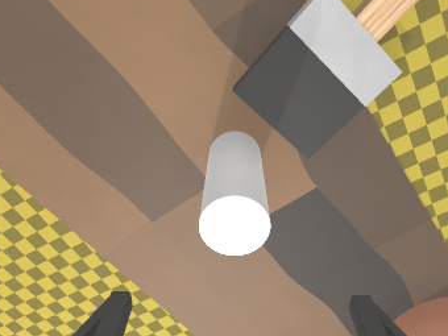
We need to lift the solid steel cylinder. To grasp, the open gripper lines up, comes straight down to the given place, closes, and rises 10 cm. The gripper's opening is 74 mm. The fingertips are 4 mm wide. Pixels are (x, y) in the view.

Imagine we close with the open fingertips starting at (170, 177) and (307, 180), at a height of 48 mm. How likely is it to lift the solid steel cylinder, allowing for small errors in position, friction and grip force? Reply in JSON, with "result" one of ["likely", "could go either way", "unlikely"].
{"result": "could go either way"}
